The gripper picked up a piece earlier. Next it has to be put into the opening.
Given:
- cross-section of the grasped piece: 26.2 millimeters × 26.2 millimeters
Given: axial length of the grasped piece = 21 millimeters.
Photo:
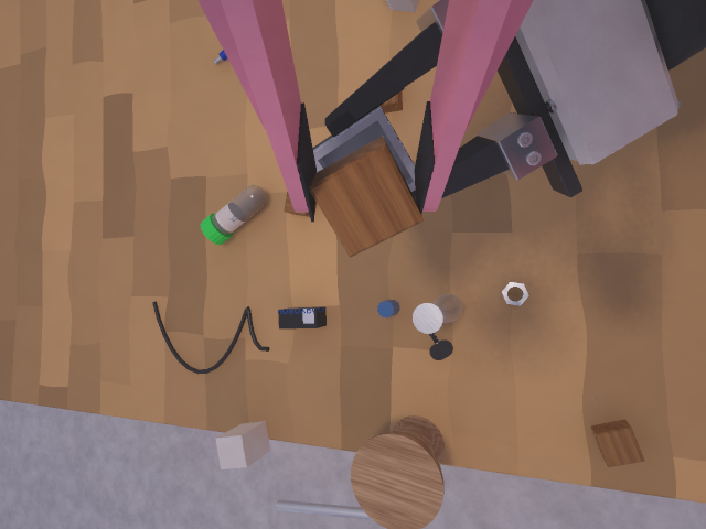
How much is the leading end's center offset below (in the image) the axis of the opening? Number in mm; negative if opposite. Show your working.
Leading end at [366, 188], opening at [366, 170]
Gap along the axis ≈ 18.6 mm
Pushed straight in, it lands at [366, 176]
Its miss has a component of 5.2 px toward the bottom of the picture
Scale that way ≈ 2.59 px/mm
Offset = 5.2 / 2.59 = 2.0 mm
=> 2.0
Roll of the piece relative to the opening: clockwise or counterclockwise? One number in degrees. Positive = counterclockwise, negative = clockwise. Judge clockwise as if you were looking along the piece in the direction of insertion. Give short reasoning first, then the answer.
Across its leading end, its midline runs from [336, 204] to [397, 171]
Matched to the opening, that would run from [337, 206] to [396, 169]
So it's rolled about 4° clockwise
=> -4
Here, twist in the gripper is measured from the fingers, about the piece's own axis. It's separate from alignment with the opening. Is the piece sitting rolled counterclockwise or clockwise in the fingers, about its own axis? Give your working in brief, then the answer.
Across its leading end, its midline runs from [336, 204] to [397, 171]
Square in the fingers, that would run from [331, 188] to [401, 188]
So it's rolled about 28° counterclockwise
=> Counterclockwise
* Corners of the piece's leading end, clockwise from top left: [318, 174], [381, 139], [413, 201], [352, 232]
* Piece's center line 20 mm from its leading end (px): [366, 204]
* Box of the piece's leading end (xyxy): [318, 139, 413, 232]
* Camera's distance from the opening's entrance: 16.6 cm
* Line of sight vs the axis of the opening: 12°
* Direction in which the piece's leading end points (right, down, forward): [0.03, -0.41, 0.91]
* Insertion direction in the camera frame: [0.03, -0.41, 0.91]
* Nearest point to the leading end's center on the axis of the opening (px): [366, 182]
